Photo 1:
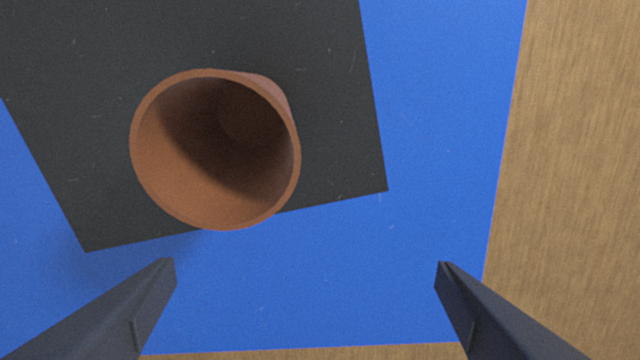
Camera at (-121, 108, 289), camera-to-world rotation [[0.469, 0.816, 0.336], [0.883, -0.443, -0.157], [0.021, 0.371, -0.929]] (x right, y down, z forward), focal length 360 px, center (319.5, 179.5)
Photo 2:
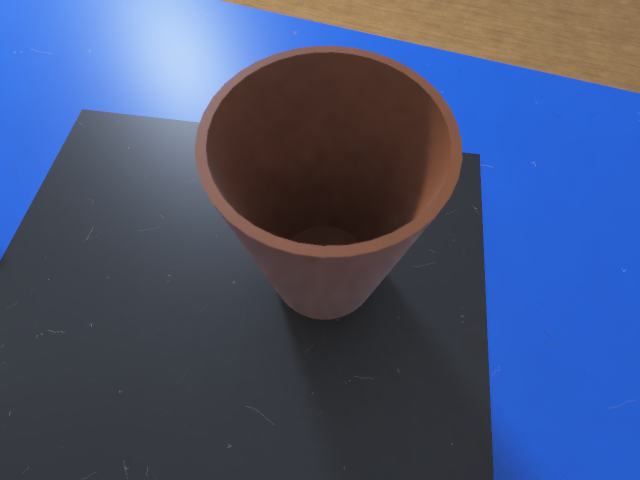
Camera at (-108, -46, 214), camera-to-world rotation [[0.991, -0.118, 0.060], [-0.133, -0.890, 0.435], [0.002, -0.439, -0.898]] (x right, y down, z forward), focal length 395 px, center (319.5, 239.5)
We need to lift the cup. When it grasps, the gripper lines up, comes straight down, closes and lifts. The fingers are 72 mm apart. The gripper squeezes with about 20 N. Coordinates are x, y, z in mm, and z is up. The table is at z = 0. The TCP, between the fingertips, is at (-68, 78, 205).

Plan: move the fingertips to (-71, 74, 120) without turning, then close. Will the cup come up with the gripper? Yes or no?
No

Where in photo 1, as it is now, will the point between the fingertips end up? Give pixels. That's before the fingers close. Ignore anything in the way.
(298, 165)
